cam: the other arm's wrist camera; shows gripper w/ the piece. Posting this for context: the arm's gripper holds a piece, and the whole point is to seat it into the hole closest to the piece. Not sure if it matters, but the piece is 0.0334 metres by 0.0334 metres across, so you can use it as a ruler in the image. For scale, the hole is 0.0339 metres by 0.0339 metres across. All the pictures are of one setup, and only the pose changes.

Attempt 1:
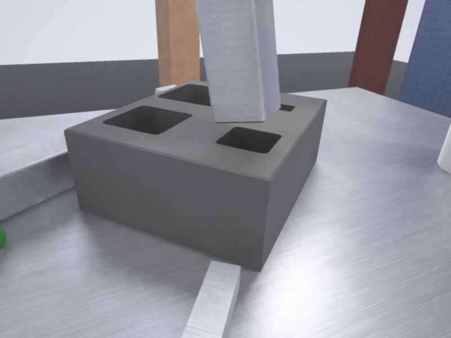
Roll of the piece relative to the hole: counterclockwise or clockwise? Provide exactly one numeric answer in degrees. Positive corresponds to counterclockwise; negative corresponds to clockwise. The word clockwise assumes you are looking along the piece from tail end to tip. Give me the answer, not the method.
0

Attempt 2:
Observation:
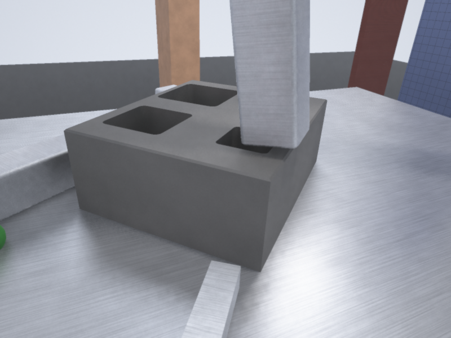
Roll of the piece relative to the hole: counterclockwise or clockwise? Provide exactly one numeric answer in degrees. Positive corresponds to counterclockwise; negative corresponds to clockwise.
0

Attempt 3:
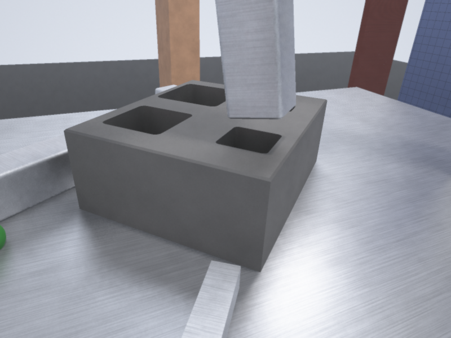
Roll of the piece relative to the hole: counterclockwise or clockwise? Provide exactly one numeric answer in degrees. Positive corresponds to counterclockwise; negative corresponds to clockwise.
0
